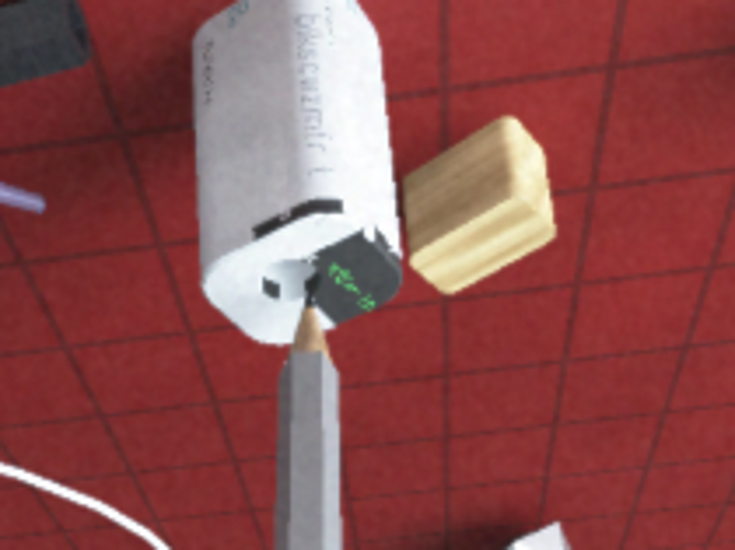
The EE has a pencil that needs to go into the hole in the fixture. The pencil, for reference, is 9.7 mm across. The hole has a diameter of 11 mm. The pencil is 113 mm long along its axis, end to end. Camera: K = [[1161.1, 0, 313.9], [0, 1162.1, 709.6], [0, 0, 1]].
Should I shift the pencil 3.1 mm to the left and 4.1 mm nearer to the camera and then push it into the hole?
Not yet. Swing the pencil's back end 2.8 deg to the right and 18.1 deg further from the camera, pivoting on its leading end. Then make that move, and push it straight in.
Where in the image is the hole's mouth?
[289, 280]
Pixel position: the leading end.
[308, 296]
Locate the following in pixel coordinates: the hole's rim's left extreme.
[258, 282]
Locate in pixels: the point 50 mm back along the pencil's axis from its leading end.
[307, 494]
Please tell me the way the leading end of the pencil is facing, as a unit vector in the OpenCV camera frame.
[0.00, -0.81, 0.59]
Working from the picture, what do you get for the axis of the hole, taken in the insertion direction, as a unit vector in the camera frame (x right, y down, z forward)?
[-0.06, -0.95, 0.31]
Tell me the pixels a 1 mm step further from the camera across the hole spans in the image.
3.8
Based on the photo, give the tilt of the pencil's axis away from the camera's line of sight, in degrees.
34.3 deg
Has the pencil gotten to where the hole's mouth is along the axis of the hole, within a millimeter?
yes
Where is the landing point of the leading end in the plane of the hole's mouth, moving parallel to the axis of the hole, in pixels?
[308, 294]
